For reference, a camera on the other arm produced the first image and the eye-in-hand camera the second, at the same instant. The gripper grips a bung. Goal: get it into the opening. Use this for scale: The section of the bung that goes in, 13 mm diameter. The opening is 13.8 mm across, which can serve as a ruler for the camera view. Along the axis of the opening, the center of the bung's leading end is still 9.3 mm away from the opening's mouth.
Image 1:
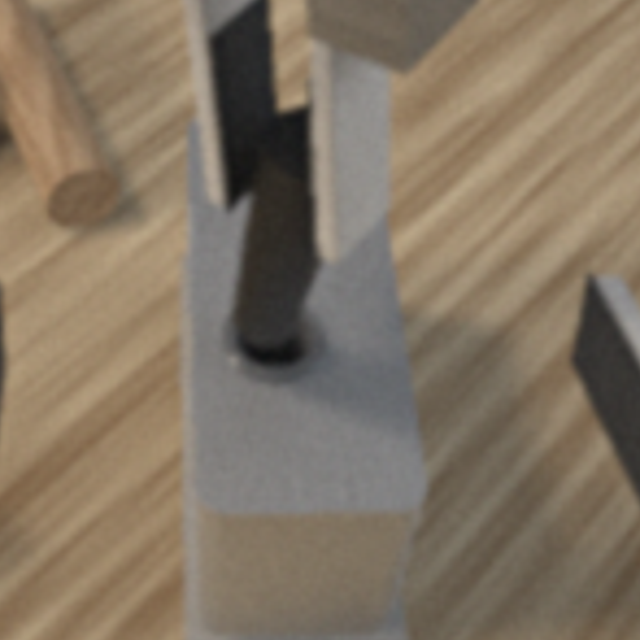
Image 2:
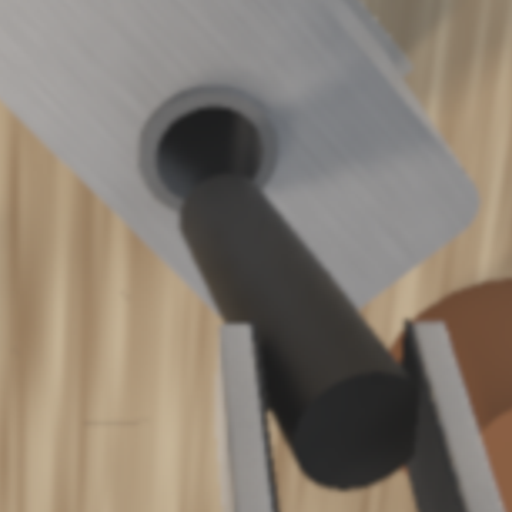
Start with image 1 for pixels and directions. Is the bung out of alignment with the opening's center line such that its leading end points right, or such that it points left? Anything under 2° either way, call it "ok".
left
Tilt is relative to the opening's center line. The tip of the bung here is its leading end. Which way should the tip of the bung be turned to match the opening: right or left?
Right
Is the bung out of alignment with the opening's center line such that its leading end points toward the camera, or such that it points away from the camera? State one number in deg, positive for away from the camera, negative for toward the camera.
4
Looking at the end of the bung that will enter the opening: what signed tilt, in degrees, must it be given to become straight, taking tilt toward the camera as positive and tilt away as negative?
4°
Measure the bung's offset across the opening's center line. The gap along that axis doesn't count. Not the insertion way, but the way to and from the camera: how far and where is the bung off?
3.1 mm too close to the camera
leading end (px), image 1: (264, 317)
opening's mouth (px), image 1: (273, 335)
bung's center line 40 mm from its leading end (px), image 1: (304, 169)
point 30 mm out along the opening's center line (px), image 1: (282, 223)
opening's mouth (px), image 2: (209, 156)
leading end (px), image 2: (223, 215)
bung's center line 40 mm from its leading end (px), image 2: (339, 398)
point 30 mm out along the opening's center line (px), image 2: (253, 276)
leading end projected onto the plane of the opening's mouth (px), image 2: (210, 181)
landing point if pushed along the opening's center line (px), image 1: (262, 349)
